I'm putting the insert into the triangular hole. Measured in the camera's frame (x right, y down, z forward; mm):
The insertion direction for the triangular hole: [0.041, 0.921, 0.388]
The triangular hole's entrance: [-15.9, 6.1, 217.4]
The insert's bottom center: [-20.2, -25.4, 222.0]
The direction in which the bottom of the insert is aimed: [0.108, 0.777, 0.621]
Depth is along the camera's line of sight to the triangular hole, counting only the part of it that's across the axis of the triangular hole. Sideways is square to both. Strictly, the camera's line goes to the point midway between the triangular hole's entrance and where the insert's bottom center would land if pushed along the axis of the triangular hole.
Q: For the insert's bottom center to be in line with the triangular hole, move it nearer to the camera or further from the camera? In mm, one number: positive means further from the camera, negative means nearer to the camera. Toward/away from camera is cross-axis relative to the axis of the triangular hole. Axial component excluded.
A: -16.7

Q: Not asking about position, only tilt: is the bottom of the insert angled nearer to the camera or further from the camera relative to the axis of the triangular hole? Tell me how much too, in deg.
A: further, 15 degrees

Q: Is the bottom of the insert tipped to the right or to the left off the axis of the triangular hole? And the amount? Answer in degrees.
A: right, 5 degrees

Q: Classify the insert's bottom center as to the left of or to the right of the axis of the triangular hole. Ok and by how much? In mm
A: left, 1.5 mm
